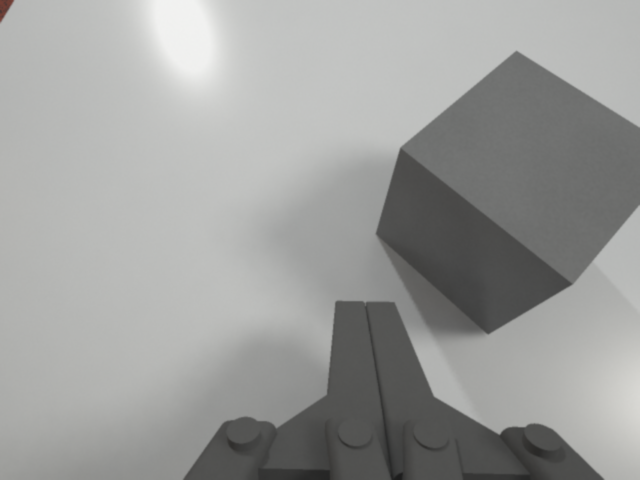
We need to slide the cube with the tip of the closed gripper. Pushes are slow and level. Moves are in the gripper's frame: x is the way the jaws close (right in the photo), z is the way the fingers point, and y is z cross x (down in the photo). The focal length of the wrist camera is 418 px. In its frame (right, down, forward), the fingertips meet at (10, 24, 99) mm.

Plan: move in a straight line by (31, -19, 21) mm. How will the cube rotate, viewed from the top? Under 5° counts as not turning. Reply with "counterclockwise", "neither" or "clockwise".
neither
